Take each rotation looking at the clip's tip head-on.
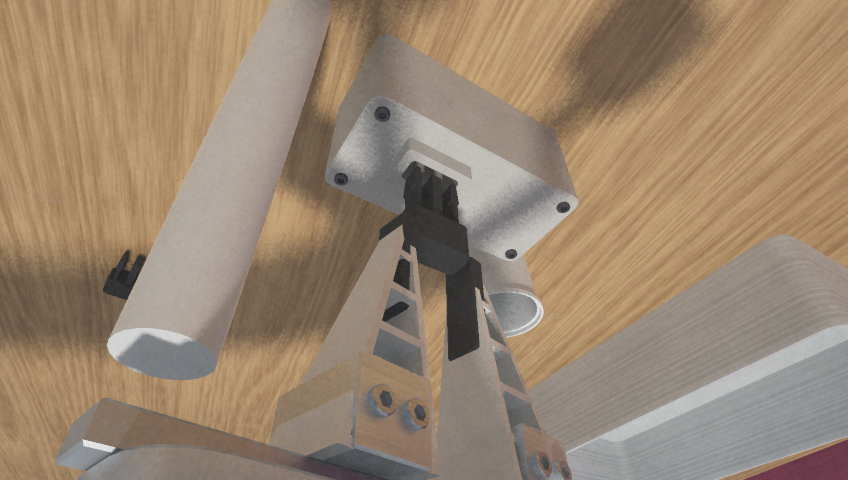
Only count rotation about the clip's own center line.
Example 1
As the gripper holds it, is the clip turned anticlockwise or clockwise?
clockwise
